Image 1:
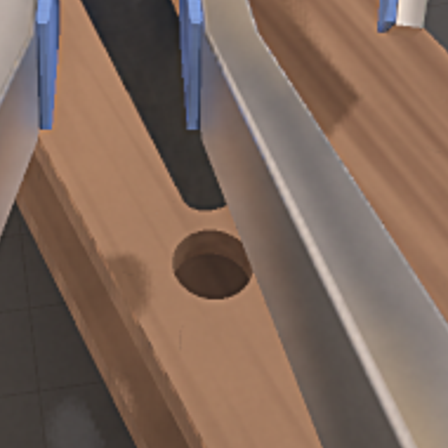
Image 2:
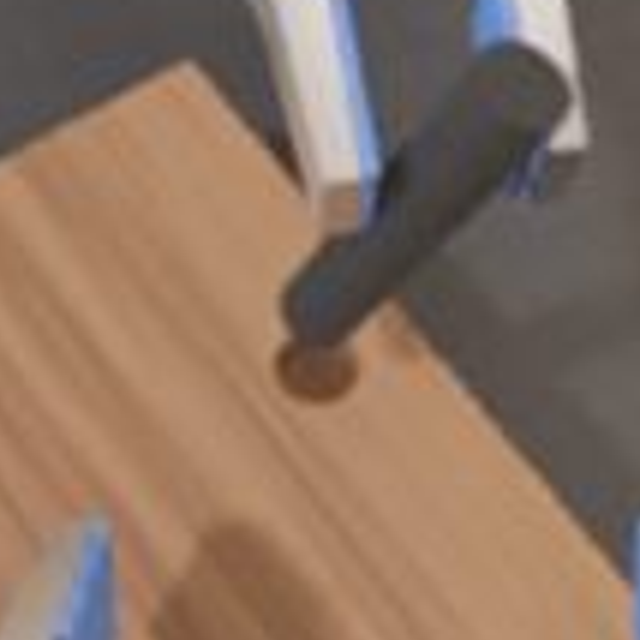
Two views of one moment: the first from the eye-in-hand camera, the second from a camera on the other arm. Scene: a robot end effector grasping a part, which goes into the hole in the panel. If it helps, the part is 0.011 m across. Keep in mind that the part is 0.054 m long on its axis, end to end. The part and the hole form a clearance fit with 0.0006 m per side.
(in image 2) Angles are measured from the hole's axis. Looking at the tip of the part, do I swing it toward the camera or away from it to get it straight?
Toward
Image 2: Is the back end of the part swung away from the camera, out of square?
No
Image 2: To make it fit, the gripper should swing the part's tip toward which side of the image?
Right
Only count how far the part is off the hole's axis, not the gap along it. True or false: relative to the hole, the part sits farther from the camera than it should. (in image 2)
False
